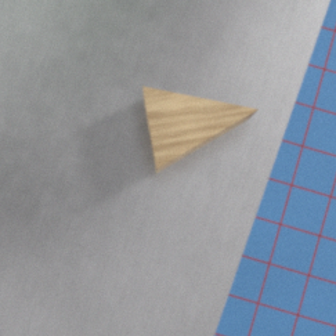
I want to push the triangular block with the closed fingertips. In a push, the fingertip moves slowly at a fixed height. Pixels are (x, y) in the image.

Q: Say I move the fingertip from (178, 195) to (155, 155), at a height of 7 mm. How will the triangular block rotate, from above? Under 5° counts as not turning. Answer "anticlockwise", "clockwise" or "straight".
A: clockwise

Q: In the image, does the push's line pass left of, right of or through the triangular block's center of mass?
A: Left of it
